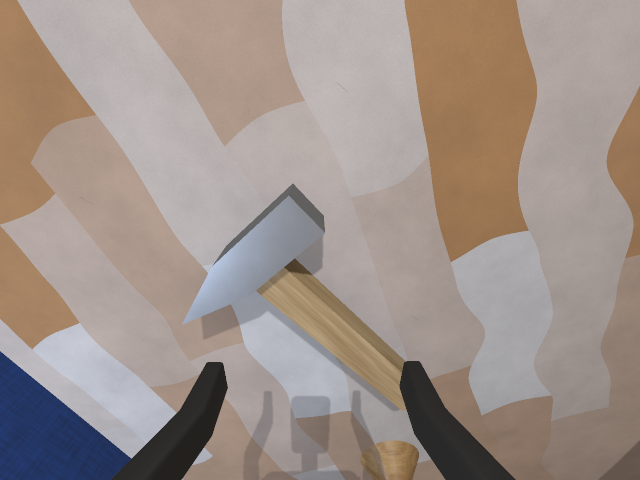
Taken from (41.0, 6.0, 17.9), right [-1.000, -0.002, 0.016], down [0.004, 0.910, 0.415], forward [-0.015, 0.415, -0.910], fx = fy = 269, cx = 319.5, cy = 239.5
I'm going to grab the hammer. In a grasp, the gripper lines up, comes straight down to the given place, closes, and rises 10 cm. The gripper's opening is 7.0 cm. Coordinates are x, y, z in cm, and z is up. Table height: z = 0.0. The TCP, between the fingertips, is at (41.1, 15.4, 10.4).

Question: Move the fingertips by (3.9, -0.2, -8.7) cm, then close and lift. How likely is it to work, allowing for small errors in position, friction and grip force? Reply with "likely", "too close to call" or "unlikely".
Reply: too close to call

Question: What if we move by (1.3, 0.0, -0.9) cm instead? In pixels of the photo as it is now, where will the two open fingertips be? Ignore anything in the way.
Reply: (202, 357) and (366, 357)

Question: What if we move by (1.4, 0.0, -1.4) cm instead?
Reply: (202, 348) and (360, 347)
